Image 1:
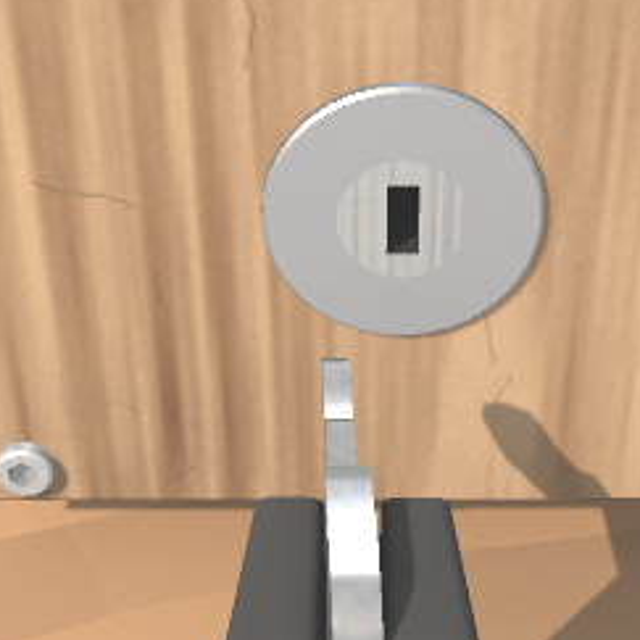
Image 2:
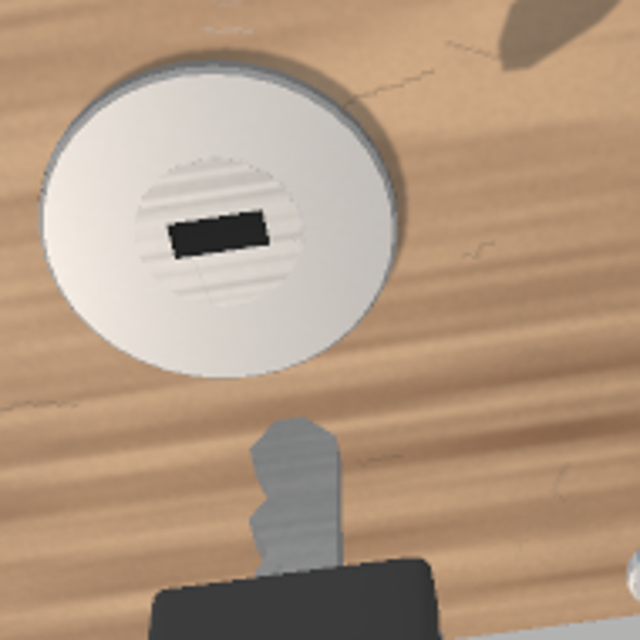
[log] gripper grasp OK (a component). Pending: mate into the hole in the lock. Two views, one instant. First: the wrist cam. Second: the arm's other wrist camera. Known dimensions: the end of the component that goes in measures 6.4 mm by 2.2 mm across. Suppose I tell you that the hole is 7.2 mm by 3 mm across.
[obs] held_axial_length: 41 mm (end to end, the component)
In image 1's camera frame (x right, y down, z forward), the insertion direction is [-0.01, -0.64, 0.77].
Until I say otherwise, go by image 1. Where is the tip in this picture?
(334, 367)
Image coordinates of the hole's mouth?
(403, 220)
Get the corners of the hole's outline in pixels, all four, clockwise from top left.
(387, 186), (420, 186), (418, 253), (386, 253)
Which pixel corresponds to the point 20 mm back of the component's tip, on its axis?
(344, 518)
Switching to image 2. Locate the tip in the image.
(292, 431)
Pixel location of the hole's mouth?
(218, 234)
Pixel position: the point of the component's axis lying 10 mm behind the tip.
(291, 517)
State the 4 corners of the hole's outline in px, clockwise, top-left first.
(166, 224), (262, 209), (270, 244), (175, 259)
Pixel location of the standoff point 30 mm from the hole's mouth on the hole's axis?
(201, 483)
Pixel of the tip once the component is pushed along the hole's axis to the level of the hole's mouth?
(294, 296)
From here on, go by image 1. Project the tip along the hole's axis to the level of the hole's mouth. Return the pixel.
(336, 262)
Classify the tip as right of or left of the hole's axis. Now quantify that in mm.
6.3 mm left
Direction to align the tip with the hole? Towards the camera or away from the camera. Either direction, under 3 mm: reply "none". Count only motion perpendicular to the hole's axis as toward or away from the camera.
towards
